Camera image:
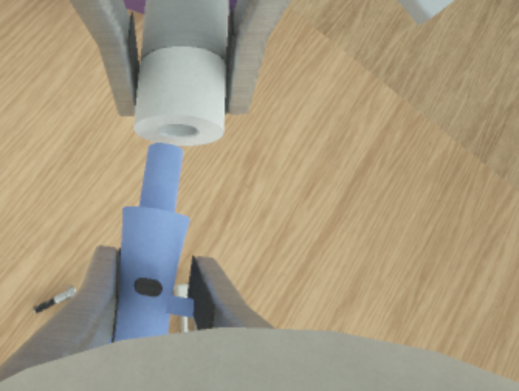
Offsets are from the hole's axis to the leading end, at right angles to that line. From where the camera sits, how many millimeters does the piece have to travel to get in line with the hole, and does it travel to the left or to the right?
3.2 mm, to the right
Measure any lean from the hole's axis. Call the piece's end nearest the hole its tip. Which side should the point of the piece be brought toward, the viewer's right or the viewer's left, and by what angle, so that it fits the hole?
The viewer's left, 4°
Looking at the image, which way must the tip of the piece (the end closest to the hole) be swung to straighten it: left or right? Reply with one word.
left
